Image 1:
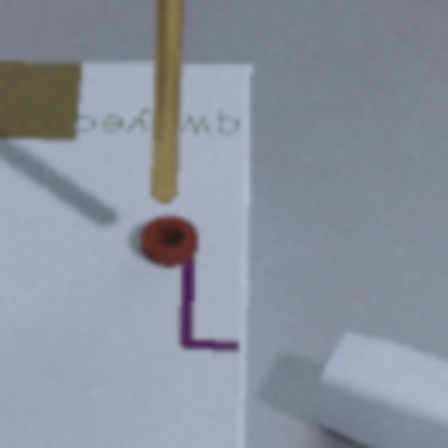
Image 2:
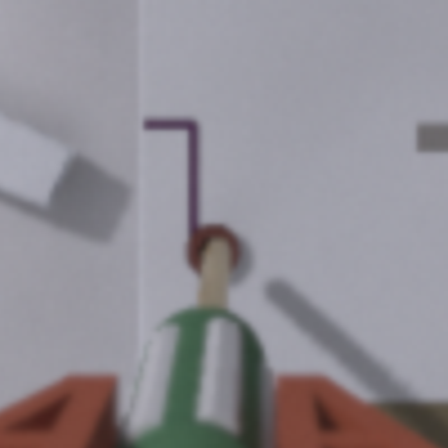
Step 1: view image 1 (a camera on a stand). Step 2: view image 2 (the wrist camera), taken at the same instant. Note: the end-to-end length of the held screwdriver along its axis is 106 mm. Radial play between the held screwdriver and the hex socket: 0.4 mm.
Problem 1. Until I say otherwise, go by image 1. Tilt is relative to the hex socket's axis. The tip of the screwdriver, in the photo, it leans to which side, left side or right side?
left
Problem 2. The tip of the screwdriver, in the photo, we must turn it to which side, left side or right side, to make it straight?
right
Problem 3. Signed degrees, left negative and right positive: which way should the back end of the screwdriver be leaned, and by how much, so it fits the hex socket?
-2.6°
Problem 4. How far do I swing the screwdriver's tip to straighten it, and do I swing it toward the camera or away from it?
10.3°, away from the camera
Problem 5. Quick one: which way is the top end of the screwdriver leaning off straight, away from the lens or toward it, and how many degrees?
Away from the lens, 10.3°
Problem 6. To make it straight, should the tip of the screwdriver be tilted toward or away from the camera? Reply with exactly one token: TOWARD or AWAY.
AWAY
